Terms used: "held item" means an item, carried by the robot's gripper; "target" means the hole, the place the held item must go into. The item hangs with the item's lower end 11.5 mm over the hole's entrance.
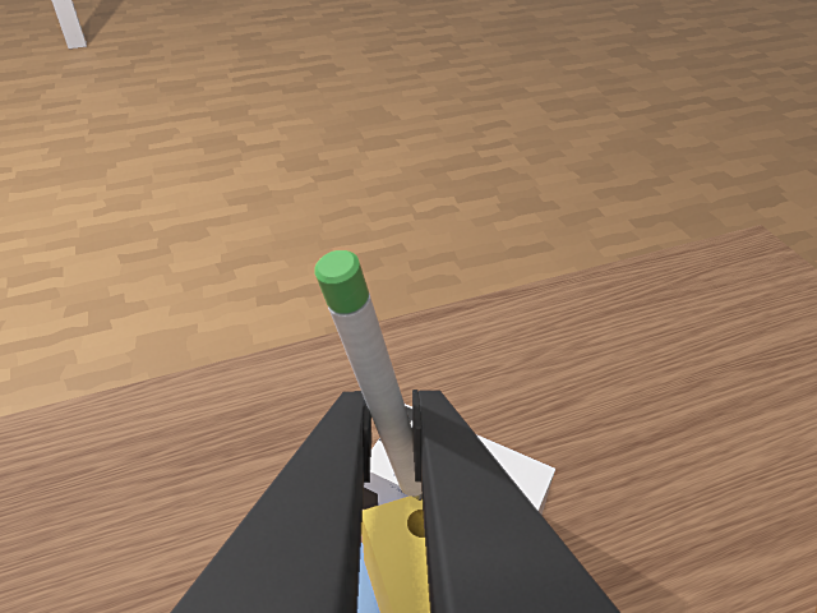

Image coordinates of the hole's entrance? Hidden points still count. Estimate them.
[422, 523]
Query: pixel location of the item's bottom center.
[419, 499]
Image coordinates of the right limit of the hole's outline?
[437, 524]
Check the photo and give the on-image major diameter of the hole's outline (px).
31
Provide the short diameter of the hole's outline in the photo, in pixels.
28
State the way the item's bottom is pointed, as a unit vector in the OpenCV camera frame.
[0.16, 0.64, 0.75]
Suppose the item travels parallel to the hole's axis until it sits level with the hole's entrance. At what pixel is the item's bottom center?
[419, 515]
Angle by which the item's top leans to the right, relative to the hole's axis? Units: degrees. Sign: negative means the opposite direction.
-10
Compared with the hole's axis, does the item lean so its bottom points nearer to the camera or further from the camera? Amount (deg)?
6° further
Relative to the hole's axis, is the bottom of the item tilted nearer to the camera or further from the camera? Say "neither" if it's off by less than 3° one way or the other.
further
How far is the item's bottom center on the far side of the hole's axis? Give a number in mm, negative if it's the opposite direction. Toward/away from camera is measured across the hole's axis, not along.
3
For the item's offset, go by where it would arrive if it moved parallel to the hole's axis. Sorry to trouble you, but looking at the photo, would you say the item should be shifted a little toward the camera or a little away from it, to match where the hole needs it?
toward
